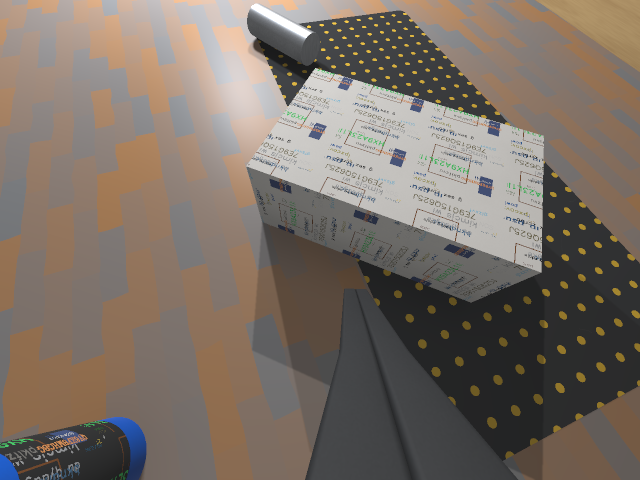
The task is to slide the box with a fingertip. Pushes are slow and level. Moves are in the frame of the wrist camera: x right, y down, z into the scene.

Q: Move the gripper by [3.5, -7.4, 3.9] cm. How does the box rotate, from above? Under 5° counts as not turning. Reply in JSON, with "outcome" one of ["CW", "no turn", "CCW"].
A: {"outcome": "no turn"}

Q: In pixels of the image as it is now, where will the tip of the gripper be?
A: [399, 166]
